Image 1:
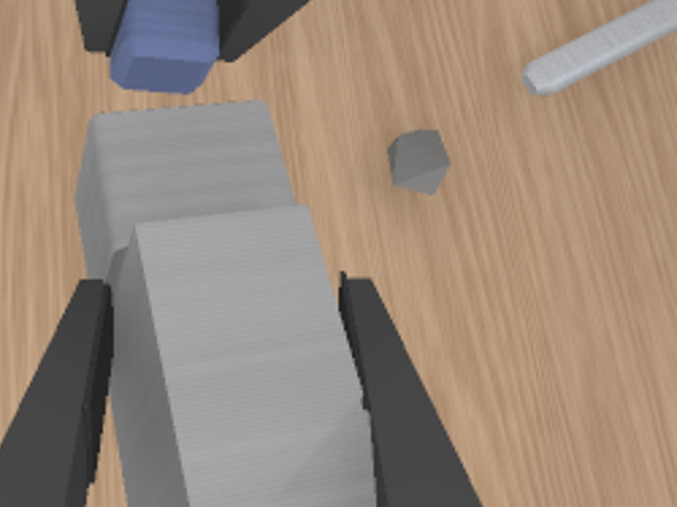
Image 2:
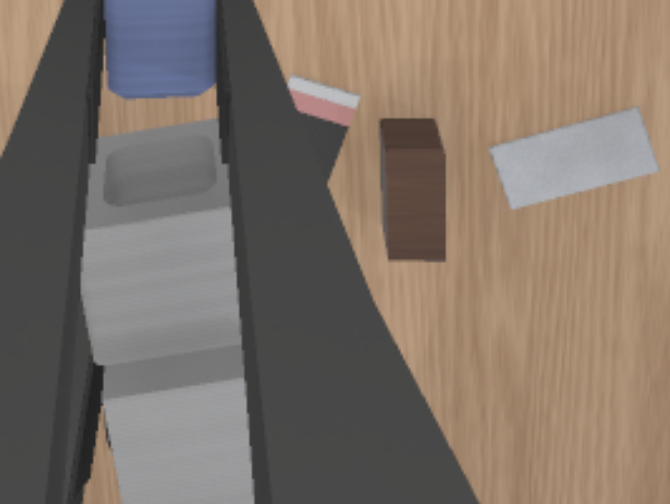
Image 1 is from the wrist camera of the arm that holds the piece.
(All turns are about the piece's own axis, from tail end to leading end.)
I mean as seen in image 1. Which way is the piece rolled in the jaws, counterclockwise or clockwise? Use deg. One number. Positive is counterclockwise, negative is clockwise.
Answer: -12
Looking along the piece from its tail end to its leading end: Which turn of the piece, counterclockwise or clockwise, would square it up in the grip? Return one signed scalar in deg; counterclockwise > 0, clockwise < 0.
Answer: 12
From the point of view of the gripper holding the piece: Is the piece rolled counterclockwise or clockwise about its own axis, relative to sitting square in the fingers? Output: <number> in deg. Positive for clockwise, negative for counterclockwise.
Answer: 12
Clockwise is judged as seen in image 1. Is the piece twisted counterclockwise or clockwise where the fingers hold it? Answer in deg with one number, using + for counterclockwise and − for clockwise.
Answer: -12
